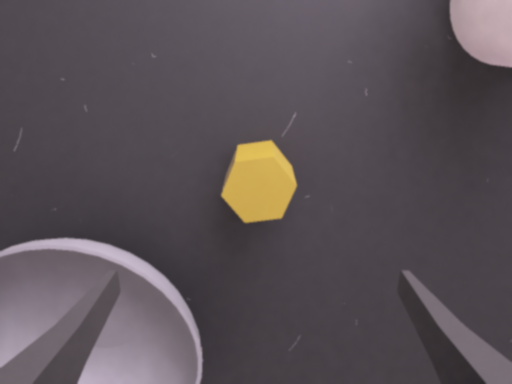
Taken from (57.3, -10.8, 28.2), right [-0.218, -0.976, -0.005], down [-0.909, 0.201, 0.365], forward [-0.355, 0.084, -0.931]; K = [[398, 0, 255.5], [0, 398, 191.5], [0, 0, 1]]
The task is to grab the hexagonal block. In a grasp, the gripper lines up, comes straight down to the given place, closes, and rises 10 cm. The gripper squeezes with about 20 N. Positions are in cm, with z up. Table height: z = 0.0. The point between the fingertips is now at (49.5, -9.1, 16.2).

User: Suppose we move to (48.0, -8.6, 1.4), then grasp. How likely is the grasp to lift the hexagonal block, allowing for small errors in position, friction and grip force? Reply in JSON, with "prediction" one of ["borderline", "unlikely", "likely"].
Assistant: {"prediction": "likely"}
